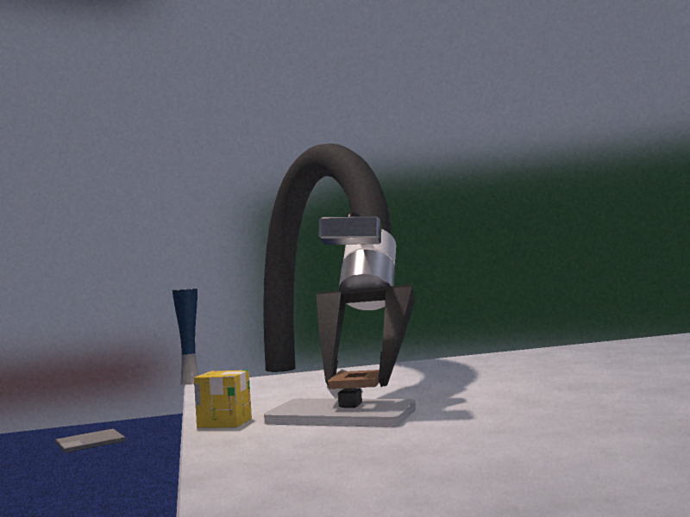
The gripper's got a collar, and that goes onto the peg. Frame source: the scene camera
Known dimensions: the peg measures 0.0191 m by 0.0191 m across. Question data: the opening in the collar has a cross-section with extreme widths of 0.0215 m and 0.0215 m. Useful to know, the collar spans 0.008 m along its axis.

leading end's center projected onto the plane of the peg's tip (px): x=357, y=388
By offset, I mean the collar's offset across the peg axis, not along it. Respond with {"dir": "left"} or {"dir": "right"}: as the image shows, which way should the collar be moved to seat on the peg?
{"dir": "left"}
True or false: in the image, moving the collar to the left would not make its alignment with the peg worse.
True
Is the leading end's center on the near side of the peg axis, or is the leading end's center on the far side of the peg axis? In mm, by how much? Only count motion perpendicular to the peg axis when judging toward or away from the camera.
Can't tell exactly from this view: somewhere between 8 mm to the near side and 15 mm to the far side. I'd look again from closer, or from another side.
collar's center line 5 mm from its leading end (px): x=356, y=378
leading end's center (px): x=357, y=382
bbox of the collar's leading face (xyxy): [327, 376, 384, 389]
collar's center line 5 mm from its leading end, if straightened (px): x=356, y=378
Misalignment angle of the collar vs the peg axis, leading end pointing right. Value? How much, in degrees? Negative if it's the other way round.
2
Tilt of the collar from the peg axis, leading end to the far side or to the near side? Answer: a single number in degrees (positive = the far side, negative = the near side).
1
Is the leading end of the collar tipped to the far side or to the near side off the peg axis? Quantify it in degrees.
1° to the far side
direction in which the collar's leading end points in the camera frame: [0.09, 1.00, 0.00]
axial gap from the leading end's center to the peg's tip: 6 mm
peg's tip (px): x=349, y=389
